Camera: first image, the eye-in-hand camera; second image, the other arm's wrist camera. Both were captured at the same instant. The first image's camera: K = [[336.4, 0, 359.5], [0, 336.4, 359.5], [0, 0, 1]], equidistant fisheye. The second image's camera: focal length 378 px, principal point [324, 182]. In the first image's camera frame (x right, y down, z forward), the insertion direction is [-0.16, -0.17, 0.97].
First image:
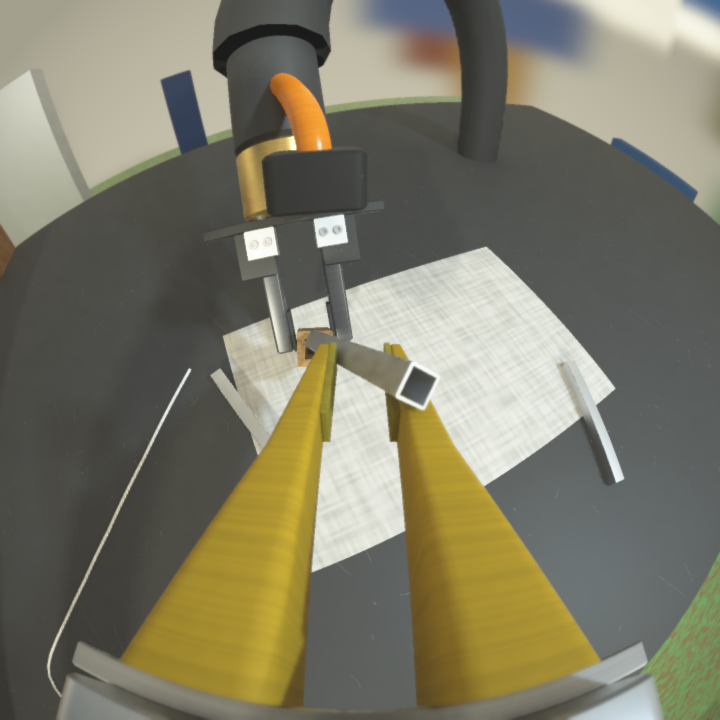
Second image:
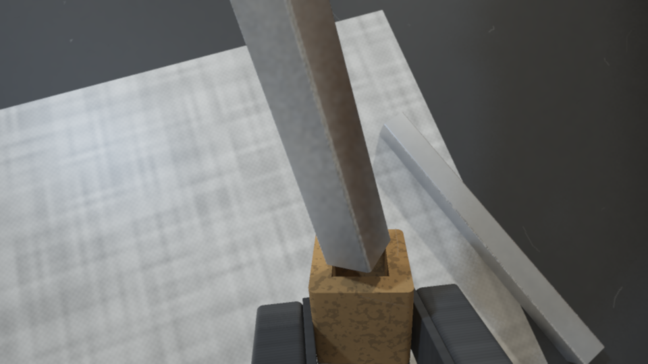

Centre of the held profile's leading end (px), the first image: [315, 341]
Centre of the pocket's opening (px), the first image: [315, 349]
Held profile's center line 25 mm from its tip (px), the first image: [328, 346]
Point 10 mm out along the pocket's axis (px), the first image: [315, 351]
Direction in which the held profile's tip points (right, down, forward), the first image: [-0.37, -0.16, 0.92]
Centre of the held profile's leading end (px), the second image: [358, 251]
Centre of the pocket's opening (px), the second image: [359, 257]
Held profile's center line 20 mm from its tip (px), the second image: [330, 162]
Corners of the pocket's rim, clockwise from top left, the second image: [333, 241], [384, 240], [389, 276], [331, 276]
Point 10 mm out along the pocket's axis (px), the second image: [358, 219]
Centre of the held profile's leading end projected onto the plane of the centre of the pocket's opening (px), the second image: [359, 274]
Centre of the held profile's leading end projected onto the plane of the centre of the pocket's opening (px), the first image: [315, 339]
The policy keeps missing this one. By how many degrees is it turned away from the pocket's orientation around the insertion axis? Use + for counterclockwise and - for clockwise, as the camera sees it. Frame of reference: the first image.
-28°
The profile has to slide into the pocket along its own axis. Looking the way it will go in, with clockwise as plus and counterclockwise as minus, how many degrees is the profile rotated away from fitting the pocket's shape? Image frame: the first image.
+28°
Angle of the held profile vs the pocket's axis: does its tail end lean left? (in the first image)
No
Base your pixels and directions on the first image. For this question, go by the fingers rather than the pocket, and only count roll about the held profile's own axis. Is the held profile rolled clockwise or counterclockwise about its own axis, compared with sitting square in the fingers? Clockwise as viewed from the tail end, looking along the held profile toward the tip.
Clockwise
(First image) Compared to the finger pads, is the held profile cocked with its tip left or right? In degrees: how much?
21° left
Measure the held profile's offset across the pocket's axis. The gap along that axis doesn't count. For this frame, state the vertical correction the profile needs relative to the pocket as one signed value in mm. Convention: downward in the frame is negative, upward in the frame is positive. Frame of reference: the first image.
-5 mm
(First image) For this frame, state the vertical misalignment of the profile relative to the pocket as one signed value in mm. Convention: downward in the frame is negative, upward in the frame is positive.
+5 mm
